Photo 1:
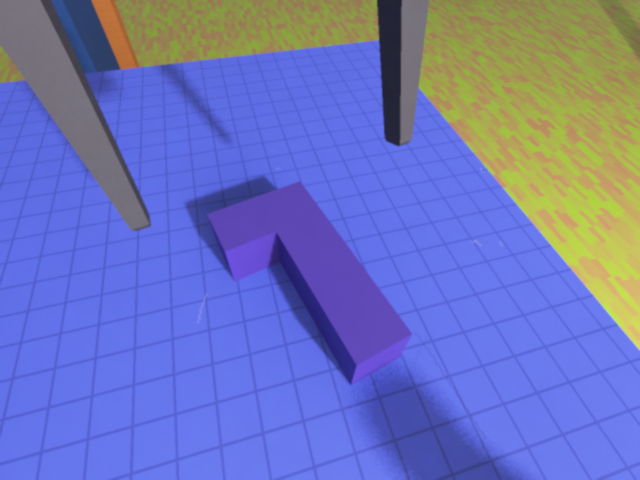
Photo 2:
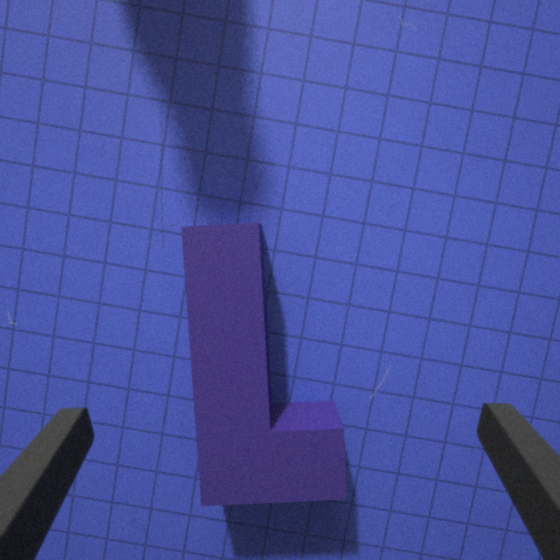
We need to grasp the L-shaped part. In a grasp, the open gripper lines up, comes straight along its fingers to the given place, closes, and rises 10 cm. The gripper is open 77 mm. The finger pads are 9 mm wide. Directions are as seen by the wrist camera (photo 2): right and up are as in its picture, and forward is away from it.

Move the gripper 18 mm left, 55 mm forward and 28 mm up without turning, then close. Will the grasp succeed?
No

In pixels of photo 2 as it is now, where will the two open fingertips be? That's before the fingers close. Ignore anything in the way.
(110, 280) and (344, 277)

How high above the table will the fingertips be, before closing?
33 mm

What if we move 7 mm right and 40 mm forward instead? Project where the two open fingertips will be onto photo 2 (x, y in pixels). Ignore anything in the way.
(175, 375) and (437, 372)

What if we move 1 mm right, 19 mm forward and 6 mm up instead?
(129, 369) and (445, 365)

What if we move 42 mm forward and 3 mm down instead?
(154, 383) and (412, 380)
